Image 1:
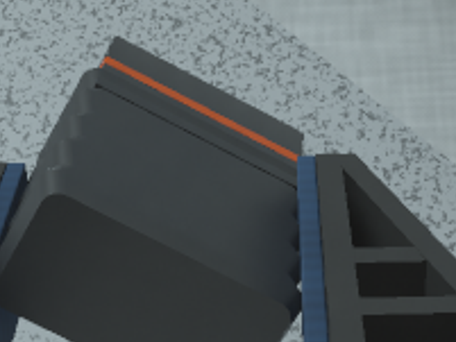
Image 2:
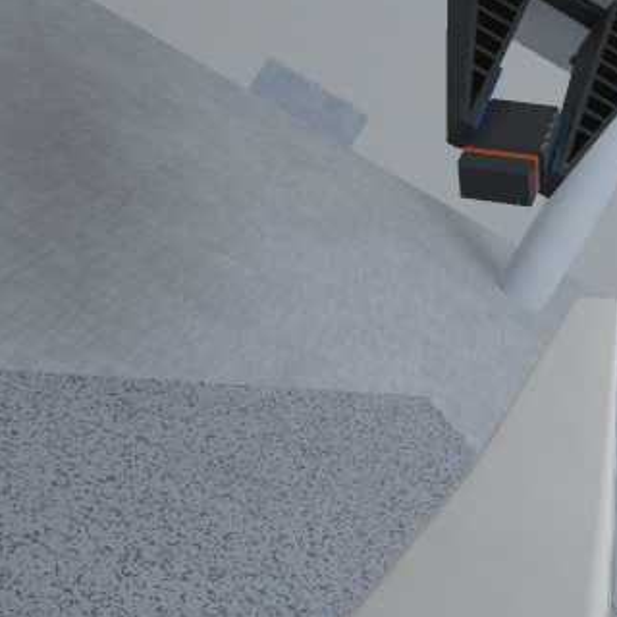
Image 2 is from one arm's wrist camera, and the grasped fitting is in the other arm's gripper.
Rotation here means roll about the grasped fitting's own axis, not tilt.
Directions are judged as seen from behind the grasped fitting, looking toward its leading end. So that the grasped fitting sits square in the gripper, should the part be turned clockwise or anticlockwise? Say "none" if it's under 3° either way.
anticlockwise
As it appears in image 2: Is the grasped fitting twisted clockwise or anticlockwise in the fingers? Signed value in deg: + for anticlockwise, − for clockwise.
30
